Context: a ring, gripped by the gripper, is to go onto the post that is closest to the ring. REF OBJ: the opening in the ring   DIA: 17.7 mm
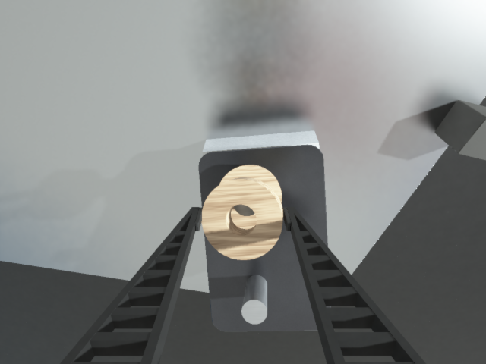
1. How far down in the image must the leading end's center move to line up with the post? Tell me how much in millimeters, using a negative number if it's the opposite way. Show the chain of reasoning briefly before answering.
Leading end at [245, 215], post at [246, 203]
Gap along the axis ≈ 4.7 mm
Pushed straight on, it lands at [245, 213]
Its miss has a component of 10.3 px down in the image
Scale that way ≈ 1.59 px/mm
Offset = 10.3 / 1.59 = 6.5 mm
So: -6.5

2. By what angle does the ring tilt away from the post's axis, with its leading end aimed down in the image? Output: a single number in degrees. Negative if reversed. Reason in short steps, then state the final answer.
Leading end at [245, 215]
10 mm back along its center line: [242, 218]
If it were straight, that would be at [243, 218]
The difference has a component of 0.1 px down in the image
At about 1.72 px/mm, that's 0.1 / 1.72 = 0.1 mm
Its tail end leans asin(0.1 / 10) = 1° that way, so its leading end points up in the image
So: -1

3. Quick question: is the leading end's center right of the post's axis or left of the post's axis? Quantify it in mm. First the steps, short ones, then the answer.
Leading end at [245, 215], post at [246, 203]
Gap along the axis ≈ 4.7 mm
Pushed straight on, it lands at [245, 213]
Its miss has a component of 0.8 px left
Scale that way ≈ 1.61 px/mm
Offset = 0.8 / 1.61 = 0.5 mm
So: Left, 0.5 mm

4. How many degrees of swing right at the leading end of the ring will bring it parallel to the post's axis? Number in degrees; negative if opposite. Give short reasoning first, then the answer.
Leading end at [245, 215]
10 mm back along its center line: [242, 218]
If it were straight, that would be at [243, 218]
The difference has a component of 1.6 px left
At about 1.75 px/mm, that's 1.6 / 1.75 = 0.9 mm
Its tail end leans asin(0.9 / 10) = 5° that way, so its leading end points right
So: -5
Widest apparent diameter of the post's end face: 27 px
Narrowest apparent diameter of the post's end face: 26 px
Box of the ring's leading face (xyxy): [208, 177, 283, 251]
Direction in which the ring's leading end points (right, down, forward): [0.18, -0.09, 0.98]
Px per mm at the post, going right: 1.6
